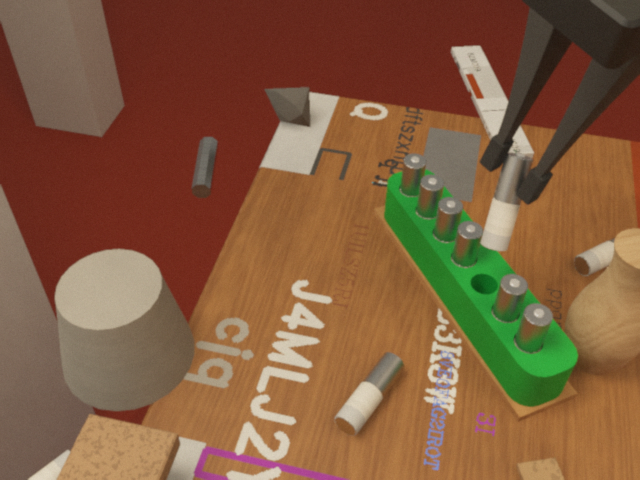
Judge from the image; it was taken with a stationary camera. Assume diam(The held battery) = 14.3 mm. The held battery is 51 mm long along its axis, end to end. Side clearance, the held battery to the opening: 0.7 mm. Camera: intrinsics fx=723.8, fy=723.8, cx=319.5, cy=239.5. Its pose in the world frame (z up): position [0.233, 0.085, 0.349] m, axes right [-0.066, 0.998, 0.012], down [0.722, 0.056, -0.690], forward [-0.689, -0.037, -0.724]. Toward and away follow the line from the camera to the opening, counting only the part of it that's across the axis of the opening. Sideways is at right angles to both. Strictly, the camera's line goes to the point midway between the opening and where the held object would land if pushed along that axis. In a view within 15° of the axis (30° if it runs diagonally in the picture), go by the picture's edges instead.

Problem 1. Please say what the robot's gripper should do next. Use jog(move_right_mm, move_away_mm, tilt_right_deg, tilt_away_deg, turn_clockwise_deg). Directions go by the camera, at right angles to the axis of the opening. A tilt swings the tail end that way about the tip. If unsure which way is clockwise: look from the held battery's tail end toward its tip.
jog(0.3, 3.3, -1, -29, 0)
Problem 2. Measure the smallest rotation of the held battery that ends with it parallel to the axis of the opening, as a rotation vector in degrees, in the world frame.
[9, 28, 0]
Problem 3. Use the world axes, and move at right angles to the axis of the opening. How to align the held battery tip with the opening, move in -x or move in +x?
-x
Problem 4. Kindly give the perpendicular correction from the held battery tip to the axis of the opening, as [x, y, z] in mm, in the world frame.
[-3.1, 1.2, 0.0]
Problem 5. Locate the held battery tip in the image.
(493, 246)
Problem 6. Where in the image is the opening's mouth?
(484, 284)
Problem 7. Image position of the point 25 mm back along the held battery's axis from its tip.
(506, 202)
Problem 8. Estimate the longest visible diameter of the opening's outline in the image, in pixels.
28
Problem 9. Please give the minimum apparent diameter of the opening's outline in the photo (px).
20
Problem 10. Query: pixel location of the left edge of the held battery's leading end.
(480, 243)
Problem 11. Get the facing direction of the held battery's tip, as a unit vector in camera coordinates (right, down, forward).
[-0.19, 0.93, 0.31]
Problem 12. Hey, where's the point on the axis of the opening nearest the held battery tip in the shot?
(495, 242)
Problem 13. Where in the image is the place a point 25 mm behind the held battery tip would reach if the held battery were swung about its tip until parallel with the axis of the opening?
(502, 212)
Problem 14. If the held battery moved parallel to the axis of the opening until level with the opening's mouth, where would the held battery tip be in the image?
(482, 288)
